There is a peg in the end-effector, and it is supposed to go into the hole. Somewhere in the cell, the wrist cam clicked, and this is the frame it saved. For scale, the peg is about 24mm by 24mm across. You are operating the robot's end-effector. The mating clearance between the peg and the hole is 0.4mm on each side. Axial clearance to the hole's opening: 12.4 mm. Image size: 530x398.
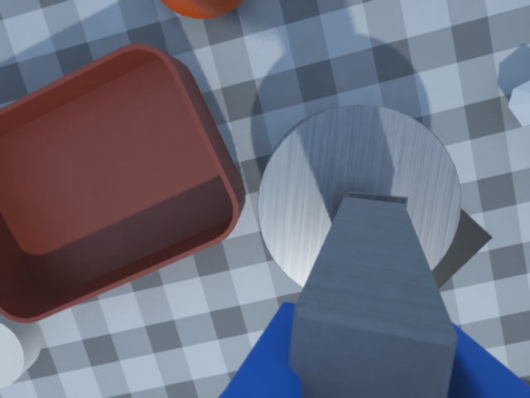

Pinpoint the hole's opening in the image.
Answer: [374, 223]
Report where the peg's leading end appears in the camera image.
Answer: [370, 228]
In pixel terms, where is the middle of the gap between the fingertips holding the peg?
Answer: [358, 320]
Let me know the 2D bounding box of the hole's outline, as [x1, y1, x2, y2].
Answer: [343, 193, 406, 252]
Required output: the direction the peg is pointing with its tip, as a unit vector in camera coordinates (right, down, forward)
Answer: [0.25, -0.16, 0.96]
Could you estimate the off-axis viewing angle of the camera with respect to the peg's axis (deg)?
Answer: 13
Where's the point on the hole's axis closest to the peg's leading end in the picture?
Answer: [380, 230]
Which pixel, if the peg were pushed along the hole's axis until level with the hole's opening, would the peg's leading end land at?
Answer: [364, 221]
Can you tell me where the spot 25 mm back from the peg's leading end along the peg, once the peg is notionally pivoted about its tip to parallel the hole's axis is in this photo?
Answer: [383, 246]
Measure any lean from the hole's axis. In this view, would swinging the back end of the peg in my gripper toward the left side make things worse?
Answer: Yes
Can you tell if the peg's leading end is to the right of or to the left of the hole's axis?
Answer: Left
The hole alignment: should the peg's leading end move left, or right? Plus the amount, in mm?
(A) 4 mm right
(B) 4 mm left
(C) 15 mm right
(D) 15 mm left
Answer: A
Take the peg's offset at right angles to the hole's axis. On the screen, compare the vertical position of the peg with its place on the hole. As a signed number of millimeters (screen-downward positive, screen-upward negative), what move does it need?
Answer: +1 mm
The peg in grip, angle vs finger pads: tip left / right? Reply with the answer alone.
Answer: Right
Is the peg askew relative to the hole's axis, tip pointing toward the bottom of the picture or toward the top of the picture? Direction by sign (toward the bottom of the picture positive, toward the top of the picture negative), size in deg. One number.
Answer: 1
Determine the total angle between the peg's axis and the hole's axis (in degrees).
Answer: 12
